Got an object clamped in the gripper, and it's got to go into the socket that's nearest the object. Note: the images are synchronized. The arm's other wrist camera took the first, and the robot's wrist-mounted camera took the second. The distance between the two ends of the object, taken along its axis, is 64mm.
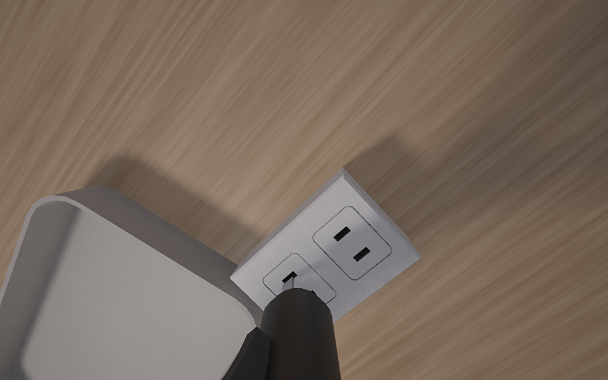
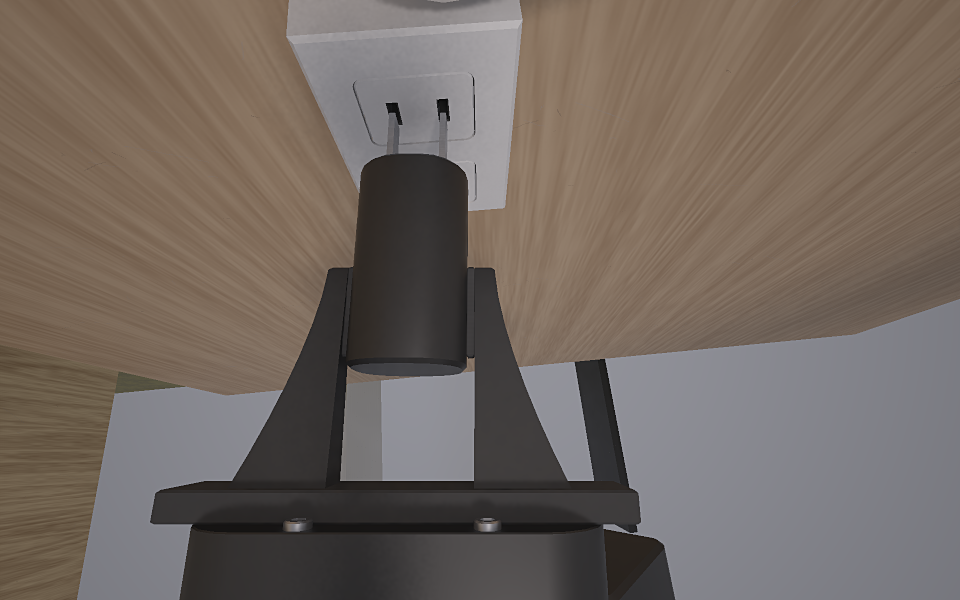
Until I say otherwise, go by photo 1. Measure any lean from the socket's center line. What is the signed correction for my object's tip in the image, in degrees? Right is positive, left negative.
7°
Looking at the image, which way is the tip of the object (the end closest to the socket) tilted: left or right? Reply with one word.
left
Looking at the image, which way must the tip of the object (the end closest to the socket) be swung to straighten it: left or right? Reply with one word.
right
